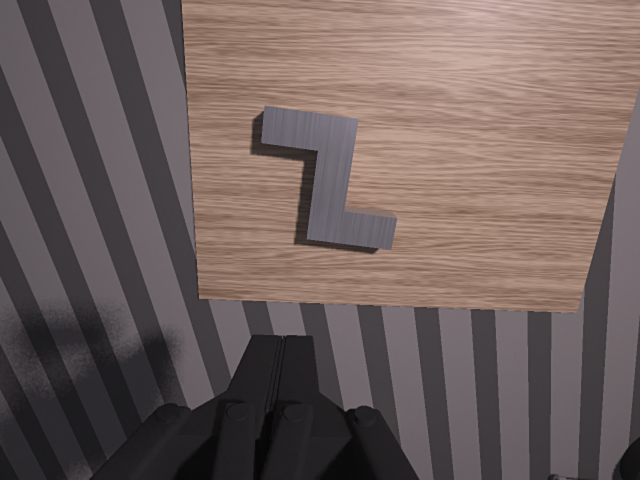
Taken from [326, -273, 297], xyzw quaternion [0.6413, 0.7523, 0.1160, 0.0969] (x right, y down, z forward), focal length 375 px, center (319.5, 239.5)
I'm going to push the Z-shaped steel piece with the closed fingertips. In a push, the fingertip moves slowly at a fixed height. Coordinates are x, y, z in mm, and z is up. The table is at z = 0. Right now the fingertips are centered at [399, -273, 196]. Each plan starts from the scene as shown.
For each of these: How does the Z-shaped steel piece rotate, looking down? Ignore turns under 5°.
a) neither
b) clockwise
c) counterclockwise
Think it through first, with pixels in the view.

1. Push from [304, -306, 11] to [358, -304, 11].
Center of mass: [331, 179]
Path: [278, 81] to [271, 159]
Looking along the push, its line passes 46 mm right of the center of mass.
Pushing on the right turns it counterclockwise.
Answer: c

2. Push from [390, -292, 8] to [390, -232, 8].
Center of mass: [331, 179]
Path: [282, 203] to [358, 215]
Looking along the push, its line passes 24 mm right of the center of mass.
Pushing on the right turns it counterclockwise.
Answer: c
